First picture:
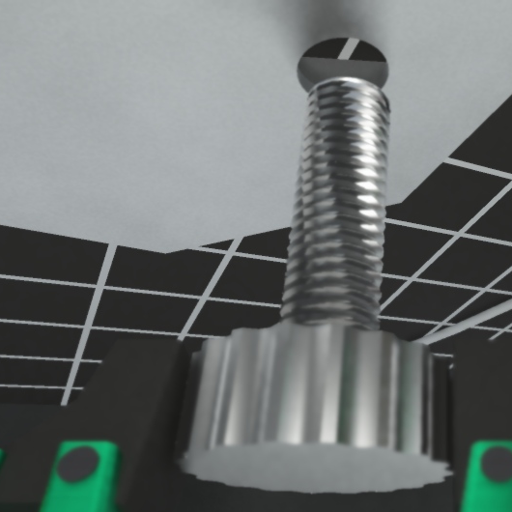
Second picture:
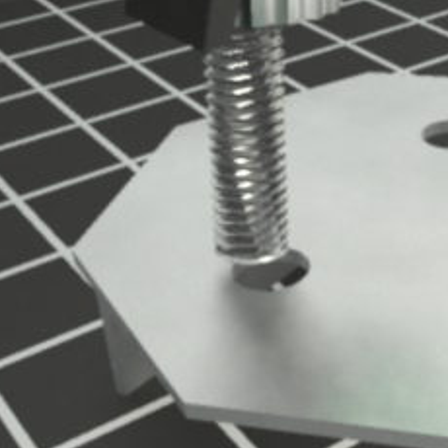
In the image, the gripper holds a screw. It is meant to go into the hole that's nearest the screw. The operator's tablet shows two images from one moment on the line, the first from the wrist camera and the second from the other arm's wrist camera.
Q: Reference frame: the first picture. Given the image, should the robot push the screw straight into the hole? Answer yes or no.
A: No. Swing the screw's rear end 8 degrees right, pivoting on its tip. Move the screw 4 mm closer to the camera. Then slide it straight in.
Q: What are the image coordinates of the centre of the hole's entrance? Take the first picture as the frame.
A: [343, 73]
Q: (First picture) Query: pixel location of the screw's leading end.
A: [349, 103]
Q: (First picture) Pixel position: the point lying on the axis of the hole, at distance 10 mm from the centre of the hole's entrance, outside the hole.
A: [347, 114]
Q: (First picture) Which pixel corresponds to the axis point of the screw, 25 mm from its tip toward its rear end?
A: [339, 217]
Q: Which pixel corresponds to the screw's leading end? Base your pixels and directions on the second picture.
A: [251, 249]
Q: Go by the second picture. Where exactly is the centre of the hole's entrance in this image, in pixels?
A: [270, 268]
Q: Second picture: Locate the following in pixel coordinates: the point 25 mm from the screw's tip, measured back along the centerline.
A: [247, 138]
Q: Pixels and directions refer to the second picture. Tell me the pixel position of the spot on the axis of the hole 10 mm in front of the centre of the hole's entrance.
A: [266, 228]
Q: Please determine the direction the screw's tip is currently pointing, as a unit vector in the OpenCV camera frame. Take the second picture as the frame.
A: [-0.02, 0.91, 0.41]
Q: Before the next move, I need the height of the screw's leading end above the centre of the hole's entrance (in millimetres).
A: 4
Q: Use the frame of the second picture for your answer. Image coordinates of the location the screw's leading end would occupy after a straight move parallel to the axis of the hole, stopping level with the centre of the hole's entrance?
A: [253, 265]
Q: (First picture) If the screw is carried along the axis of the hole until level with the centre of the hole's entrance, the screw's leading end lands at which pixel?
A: [347, 88]
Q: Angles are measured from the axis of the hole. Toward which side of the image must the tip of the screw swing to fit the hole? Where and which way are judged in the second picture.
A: Right
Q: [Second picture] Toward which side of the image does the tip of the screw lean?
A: Left
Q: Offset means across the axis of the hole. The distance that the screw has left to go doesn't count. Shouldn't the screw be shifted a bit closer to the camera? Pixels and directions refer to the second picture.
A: Yes
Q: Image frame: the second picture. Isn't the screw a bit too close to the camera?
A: No
